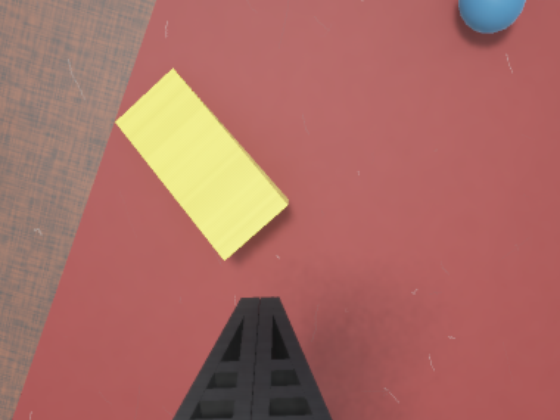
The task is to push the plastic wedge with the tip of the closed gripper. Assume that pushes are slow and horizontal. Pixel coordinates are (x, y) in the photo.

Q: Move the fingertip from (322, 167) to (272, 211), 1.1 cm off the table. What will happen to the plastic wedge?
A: It slides, and turns clockwise by about 25° (seen from above).
